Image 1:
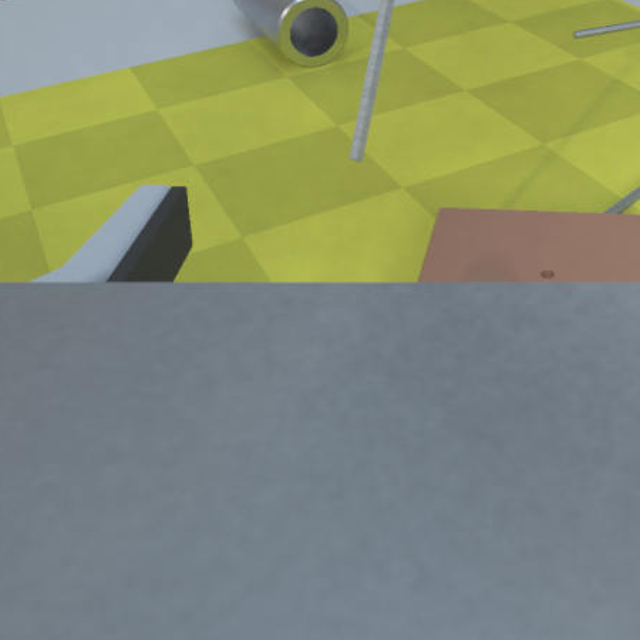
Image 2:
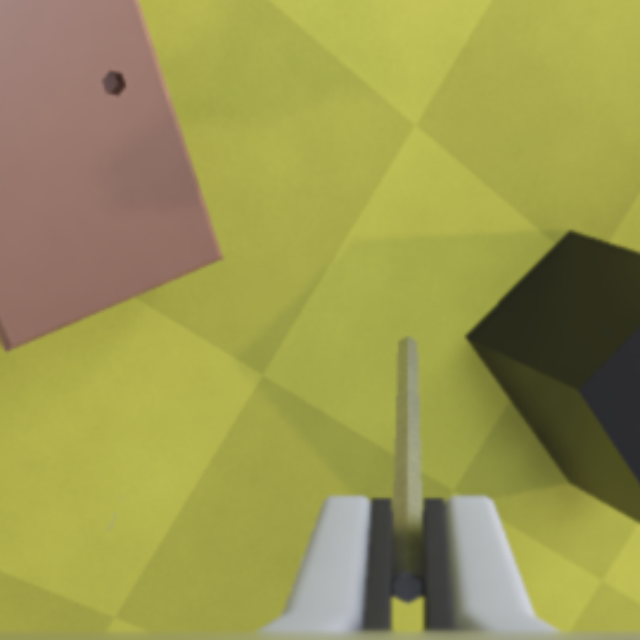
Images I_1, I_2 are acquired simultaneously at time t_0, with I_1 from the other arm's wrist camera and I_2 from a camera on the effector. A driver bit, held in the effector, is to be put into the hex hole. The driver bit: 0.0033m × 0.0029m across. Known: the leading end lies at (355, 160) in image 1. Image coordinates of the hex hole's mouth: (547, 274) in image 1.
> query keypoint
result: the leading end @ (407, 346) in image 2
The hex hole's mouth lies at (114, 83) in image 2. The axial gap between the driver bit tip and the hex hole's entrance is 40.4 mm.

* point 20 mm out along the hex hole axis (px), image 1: (548, 205)
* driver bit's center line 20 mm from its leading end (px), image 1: (373, 69)
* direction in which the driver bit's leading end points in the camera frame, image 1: [-0.20, 0.98, 0.09]
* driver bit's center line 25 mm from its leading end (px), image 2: (407, 396)
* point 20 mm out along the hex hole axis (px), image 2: (161, 98)
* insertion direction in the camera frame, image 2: [-0.50, -0.38, 0.78]
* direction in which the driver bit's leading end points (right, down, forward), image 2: [0.00, -0.40, 0.92]
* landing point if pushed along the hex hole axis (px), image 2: (289, 285)
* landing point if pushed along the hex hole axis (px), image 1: (372, 309)
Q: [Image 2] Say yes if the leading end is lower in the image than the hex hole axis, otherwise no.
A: yes
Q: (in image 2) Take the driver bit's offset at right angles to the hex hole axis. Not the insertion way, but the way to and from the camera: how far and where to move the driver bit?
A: 40 mm closer to the camera
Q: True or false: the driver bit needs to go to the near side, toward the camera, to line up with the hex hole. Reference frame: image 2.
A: True
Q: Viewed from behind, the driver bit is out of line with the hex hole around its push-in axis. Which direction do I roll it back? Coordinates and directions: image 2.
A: Counterclockwise
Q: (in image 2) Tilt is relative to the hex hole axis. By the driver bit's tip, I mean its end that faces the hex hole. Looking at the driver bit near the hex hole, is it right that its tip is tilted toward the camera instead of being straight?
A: No
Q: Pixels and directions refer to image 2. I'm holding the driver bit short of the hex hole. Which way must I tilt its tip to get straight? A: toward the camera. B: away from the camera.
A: A
